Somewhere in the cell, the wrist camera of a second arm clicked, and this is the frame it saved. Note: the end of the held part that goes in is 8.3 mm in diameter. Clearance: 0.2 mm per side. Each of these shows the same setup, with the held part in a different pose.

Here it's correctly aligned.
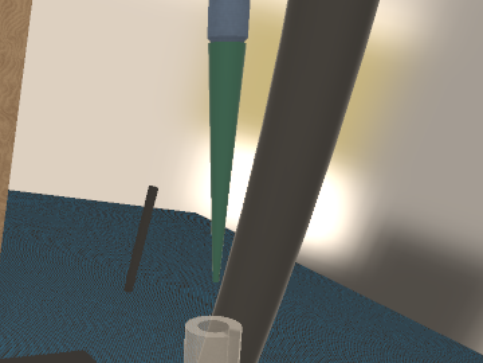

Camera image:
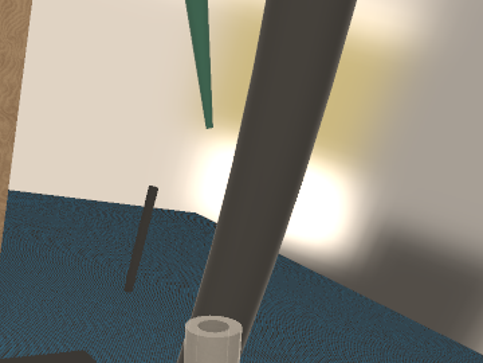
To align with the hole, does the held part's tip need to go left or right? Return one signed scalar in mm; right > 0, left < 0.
3
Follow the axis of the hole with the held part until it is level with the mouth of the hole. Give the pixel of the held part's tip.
(202, 326)
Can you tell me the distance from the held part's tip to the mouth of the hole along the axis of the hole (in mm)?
49

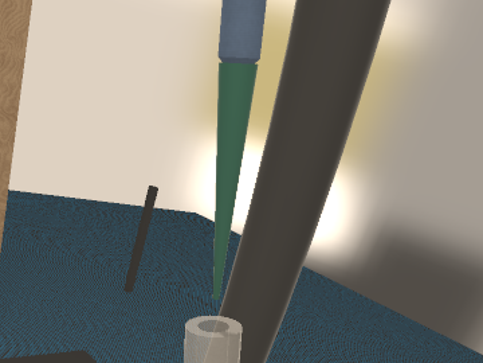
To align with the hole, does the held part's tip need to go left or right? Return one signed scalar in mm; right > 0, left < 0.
0
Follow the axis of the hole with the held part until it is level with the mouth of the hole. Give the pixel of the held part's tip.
(214, 329)
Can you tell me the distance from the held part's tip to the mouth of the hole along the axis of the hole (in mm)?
9
